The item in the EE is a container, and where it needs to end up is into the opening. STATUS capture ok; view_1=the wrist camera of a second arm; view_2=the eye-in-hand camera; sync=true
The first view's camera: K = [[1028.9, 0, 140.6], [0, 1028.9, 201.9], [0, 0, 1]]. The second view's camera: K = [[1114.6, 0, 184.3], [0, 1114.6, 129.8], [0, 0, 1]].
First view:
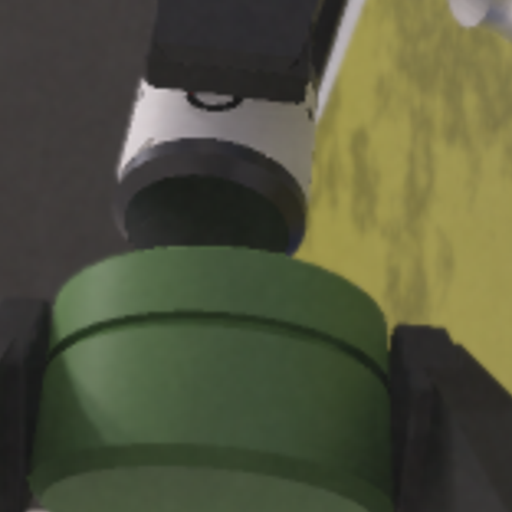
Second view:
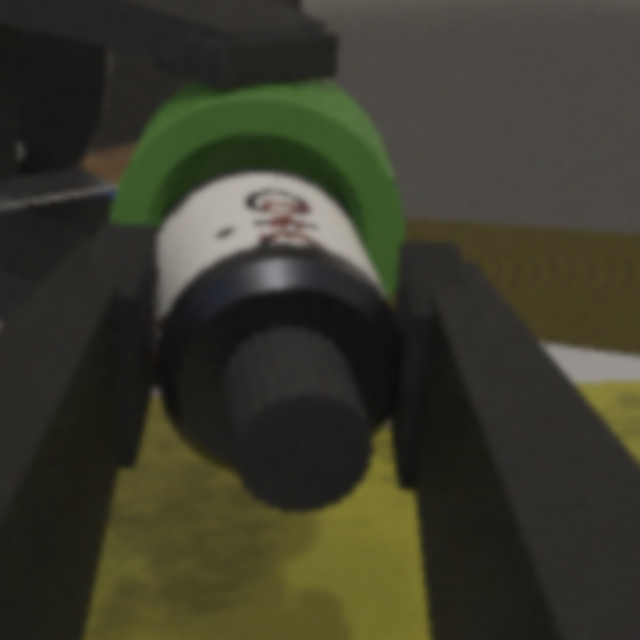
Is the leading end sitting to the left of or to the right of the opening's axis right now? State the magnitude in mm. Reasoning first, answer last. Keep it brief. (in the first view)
Leading end at (205, 231), opening at (218, 325)
Gap along the axis ≈ 13.3 mm
Pushed straight in, it lands at (199, 323)
Its miss has a component of 19.4 px to the left
Scale that way ≈ 8.04 px/mm
Offset = 19.4 / 8.04 = 2.4 mm
=> 2.4 mm left
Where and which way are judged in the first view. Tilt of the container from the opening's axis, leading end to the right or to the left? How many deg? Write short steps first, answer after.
Leading end at (205, 231)
20 mm back along its center line: (224, 124)
If it were straight, that would be at (214, 109)
The difference has a component of 11.0 px to the right
At about 7.03 px/mm, that's 11.0 / 7.03 = 1.6 mm
Its back end leans asin(1.6 / 20) = 5° that way, so its leading end points to the left
=> 5° left
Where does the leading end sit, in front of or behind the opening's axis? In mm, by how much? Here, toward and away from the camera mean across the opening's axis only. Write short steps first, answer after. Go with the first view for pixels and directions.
The first view: leading end at (205, 231), opening at (218, 325)
The second view: leading end at (251, 257), opening at (255, 239)
Let g be the gap along the axis, d the offset away from the first view's camera, and s the offset to the right in the first view
s ≈ -2.4 mm
In the first view it looks 12.1 mm out along the axis: 0.91 g - 0.42 d = 12.1
In the second view it looks -0.3 mm across the axis (right is positive): 1.0 d + 0.06 s = -0.3
Solving: g = 13.2 mm, d = -0.2 mm
=> 0.2 mm in front
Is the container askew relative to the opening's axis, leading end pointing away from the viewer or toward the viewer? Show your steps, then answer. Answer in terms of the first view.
Leading end at (205, 231)
20 mm back along its center line: (224, 124)
If it were straight, that would be at (214, 109)
The difference has a component of 12.9 px away from the viewer
At about 4.19 px/mm, that's 12.9 / 4.19 = 3.1 mm
Its back end leans asin(3.1 / 20) = 9° that way, so its leading end points toward the viewer
=> Toward
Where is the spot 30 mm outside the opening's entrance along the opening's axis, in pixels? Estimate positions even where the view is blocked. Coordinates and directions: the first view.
(230, 129)
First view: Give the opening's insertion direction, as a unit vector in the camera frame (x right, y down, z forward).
[-0.09, 0.85, -0.52]
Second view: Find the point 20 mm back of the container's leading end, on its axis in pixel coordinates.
(272, 336)
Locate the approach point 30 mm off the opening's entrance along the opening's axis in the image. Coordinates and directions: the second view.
(247, 330)
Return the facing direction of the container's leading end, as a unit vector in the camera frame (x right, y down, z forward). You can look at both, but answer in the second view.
[-0.06, -0.33, 0.94]
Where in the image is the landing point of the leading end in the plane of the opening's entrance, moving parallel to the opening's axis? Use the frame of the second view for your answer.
(255, 222)
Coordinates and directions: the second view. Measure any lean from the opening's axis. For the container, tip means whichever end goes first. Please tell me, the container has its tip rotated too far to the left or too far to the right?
Too far to the left.
